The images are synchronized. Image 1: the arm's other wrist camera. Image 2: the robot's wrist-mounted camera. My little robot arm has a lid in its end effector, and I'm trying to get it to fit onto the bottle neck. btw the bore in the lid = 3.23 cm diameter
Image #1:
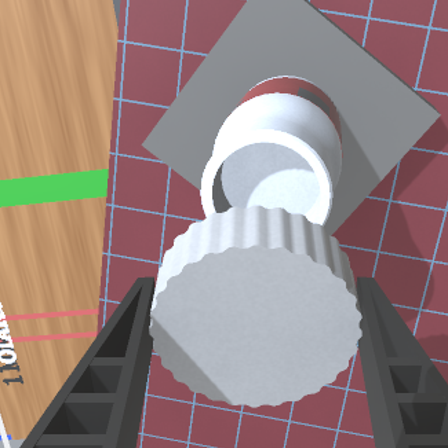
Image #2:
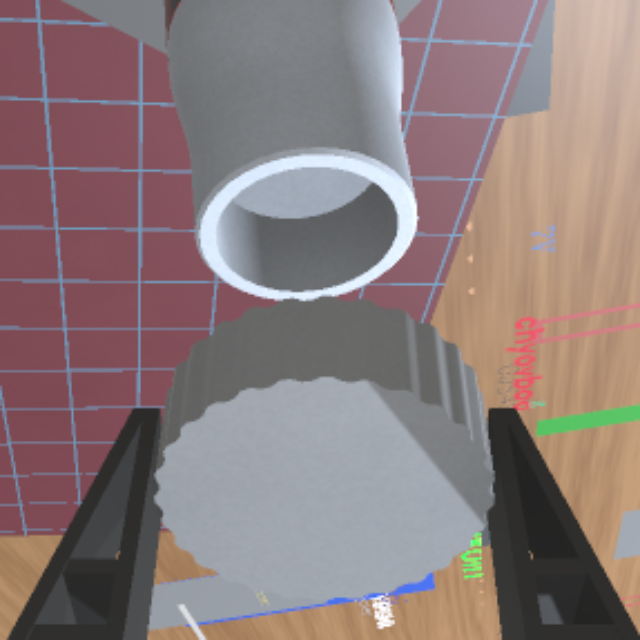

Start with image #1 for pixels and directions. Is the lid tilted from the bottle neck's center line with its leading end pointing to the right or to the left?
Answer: Left
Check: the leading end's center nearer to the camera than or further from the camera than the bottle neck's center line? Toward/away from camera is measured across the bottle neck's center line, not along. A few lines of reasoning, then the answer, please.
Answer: Image #1: leading end at (255, 289), bottle neck at (265, 195)
Image #2: leading end at (324, 419), bottle neck at (307, 233)
Let g be the gap along the axis, d the offset away from image #1's camera, and s the offset to the right in image #1
s ≈ 3.3 mm
In image #1 it looks 17.4 mm out along the axis: 0.31 g + 0.95 d - 0.03 s = 17.4
In image #2 it looks 21.4 mm out along the axis: 0.75 g - 0.62 d - 0.21 s = 21.4
Solving: g = 35.2 mm, d = 6.9 mm
Answer: Further
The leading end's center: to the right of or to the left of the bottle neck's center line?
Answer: Right
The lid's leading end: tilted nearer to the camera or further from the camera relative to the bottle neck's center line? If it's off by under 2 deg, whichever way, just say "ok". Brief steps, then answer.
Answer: If it were straight, the lid would be seen about 26° from end-on
It's seen about 38° from end-on
Its tail end leans 38 - 26 = 12° further from the camera, so its leading end points nearer to the camera
Answer: Nearer
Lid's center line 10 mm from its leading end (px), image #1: (255, 323)
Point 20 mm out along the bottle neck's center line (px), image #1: (256, 224)
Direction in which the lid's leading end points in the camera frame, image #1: [0.00, -0.55, 0.84]
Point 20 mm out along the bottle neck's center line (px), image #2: (322, 350)
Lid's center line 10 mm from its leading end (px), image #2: (324, 484)
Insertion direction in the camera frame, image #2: [-0.11, -0.85, 0.51]
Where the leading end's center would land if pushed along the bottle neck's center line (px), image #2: (296, 195)
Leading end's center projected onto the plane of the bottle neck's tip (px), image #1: (271, 226)
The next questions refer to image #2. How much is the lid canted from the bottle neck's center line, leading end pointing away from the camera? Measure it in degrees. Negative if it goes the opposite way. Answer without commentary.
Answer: 13
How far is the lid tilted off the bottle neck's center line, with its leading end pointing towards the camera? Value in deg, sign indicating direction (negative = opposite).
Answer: -13
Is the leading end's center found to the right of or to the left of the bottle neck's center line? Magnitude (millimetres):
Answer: Left, 0.9 mm
